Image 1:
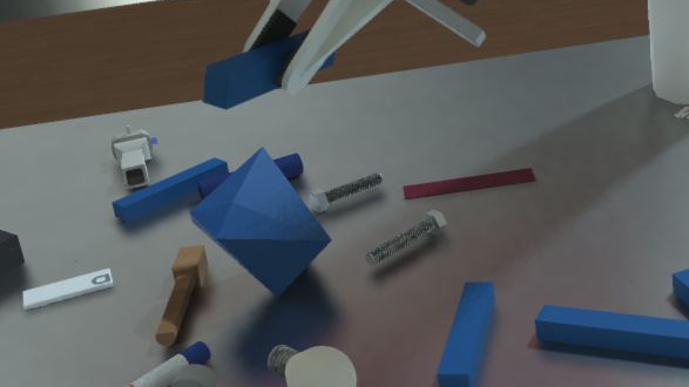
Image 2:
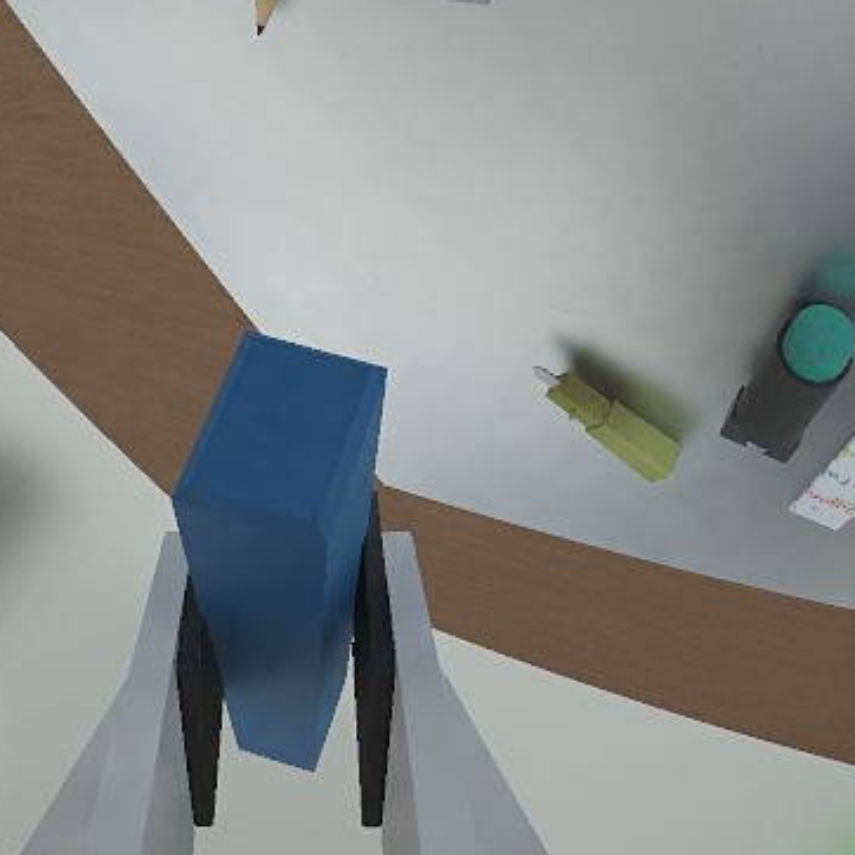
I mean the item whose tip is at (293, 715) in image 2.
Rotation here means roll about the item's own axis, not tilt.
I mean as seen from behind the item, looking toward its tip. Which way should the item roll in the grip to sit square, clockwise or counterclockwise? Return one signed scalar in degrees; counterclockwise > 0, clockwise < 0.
18
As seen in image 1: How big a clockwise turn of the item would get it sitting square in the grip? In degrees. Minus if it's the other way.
18
